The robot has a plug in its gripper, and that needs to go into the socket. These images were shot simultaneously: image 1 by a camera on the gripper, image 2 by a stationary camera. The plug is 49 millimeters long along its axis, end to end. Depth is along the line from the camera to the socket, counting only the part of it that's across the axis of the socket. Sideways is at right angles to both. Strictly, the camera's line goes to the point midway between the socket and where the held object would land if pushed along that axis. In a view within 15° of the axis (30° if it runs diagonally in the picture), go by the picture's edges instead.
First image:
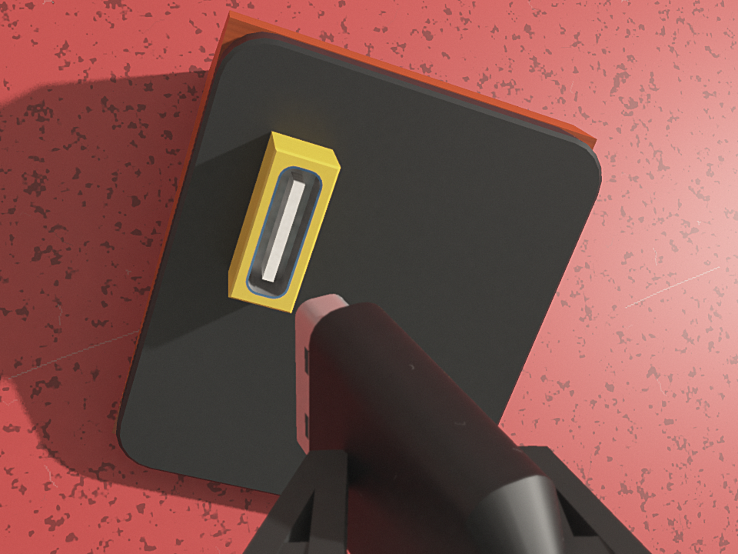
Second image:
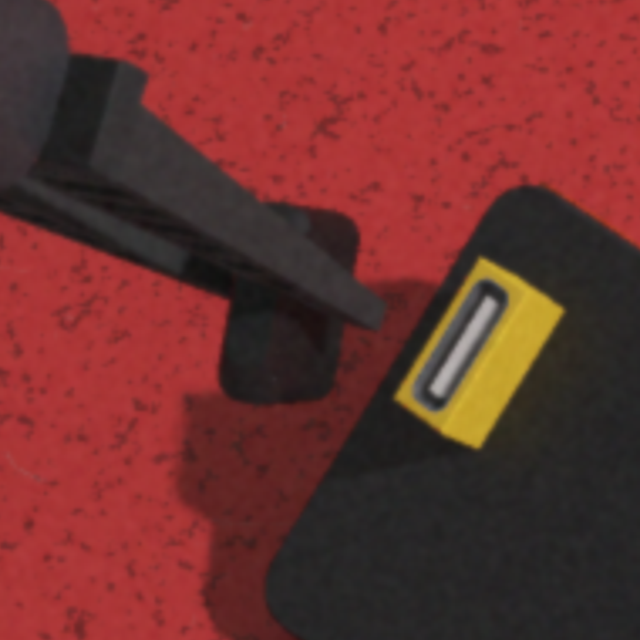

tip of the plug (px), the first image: [319, 372]
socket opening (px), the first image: [283, 234]
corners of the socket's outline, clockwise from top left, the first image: [284, 165], [323, 176], [282, 299], [245, 289]
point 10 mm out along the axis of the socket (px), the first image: [286, 252]
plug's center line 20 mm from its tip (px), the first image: [388, 460]
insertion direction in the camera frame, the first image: [-0.13, -0.36, 0.92]
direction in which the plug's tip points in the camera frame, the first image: [-0.46, -0.46, 0.76]
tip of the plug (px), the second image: [327, 305]
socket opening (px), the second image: [460, 345]
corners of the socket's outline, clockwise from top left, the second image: [481, 275], [511, 296], [439, 414], [409, 393]
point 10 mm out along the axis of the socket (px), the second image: [433, 332]
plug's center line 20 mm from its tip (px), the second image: [299, 304]
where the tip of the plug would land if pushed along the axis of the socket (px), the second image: [464, 368]
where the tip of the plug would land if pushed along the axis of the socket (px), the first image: [295, 253]

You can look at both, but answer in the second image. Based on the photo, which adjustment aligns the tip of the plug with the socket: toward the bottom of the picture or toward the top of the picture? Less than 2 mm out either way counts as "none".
up

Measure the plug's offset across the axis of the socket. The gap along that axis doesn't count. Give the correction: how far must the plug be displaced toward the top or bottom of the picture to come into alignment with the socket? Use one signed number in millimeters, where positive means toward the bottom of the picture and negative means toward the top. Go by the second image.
-4 mm

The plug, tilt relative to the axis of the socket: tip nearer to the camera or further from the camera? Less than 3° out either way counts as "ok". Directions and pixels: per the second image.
further

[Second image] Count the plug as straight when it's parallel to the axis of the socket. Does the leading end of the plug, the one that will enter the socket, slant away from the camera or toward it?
away

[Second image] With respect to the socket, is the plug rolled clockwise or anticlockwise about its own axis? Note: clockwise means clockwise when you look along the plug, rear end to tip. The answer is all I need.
anticlockwise

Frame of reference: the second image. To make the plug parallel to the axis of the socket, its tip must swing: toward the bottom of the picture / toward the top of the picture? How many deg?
5° down

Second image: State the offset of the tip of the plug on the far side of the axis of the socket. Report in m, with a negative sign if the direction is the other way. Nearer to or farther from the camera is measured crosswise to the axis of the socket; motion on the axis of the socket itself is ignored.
-0.003
